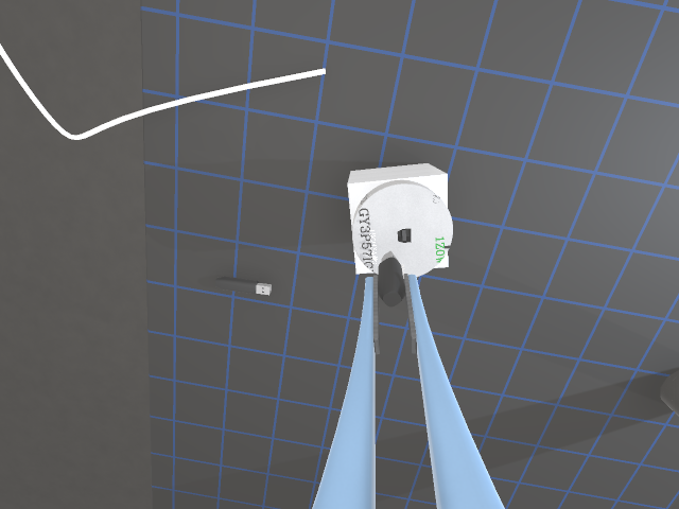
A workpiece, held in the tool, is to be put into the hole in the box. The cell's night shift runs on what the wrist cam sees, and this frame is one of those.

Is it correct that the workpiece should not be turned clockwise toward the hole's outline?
No

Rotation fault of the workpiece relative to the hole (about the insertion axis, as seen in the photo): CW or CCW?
CCW

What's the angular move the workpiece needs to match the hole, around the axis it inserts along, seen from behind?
31 degrees clockwise

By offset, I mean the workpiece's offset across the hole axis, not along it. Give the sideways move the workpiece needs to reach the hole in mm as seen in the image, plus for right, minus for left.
+11.9 mm

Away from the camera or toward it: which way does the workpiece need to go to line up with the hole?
toward

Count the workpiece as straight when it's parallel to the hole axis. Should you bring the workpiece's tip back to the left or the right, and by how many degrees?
The left, 3°

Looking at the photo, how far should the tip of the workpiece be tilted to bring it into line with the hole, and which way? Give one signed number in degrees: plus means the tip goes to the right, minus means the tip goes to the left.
-3°

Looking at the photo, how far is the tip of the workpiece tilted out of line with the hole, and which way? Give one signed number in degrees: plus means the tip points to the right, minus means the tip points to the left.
3°
